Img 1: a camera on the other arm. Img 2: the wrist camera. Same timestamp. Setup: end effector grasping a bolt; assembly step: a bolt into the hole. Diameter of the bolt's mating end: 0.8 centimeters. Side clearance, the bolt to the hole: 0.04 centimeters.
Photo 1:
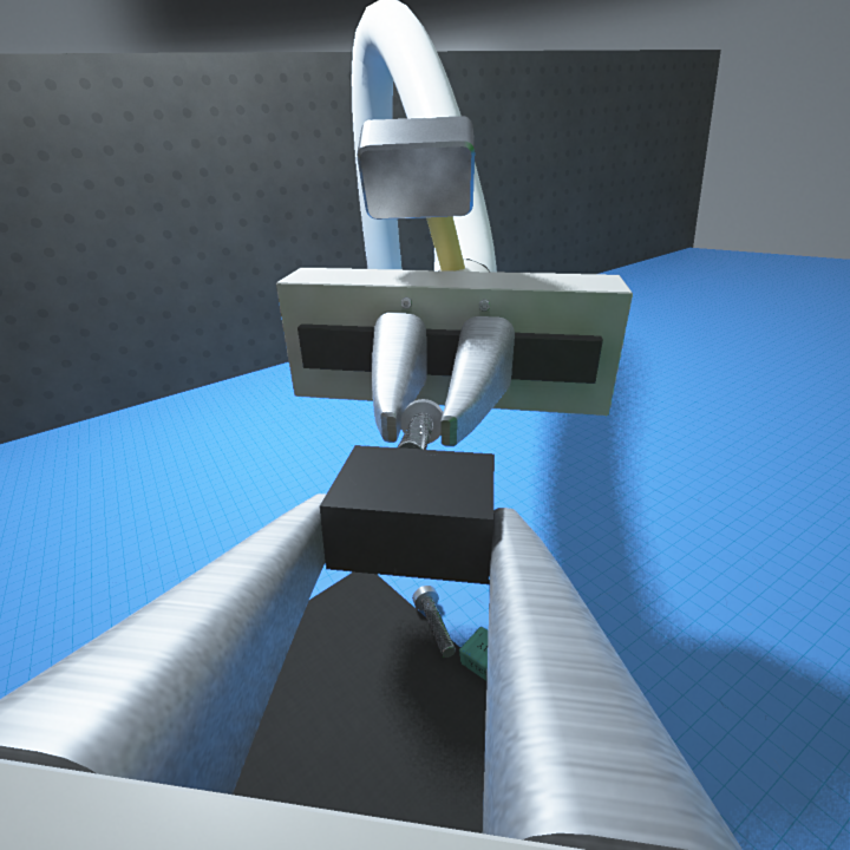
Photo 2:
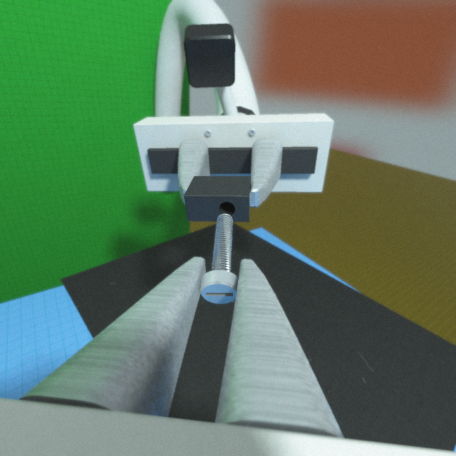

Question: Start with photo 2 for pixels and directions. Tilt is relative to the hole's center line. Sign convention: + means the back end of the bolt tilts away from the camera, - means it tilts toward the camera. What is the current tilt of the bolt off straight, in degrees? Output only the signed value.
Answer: +10

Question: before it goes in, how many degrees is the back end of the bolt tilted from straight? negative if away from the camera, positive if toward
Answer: -10°

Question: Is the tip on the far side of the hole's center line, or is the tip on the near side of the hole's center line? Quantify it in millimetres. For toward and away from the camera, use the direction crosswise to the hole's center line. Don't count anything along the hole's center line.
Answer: Near side, 0.1 mm

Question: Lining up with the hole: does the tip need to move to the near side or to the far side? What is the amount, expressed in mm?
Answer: Far side, 0.1 mm

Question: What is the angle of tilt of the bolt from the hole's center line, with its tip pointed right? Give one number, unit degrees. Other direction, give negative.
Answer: -5
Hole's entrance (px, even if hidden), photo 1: (402, 475)
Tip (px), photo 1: (409, 455)
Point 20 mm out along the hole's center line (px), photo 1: (414, 440)
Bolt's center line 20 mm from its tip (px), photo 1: (417, 436)
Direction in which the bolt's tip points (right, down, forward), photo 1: [-0.09, 0.23, -0.97]
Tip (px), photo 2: (224, 219)
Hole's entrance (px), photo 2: (227, 209)
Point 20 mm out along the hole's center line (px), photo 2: (222, 229)
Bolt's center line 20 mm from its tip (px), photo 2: (222, 249)
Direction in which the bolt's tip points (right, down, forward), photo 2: [0.04, -0.69, 0.73]
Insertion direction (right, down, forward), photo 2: [0.09, -0.54, 0.84]
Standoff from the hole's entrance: 10.8 mm
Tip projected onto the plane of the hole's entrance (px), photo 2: (227, 209)
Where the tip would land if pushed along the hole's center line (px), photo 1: (402, 474)
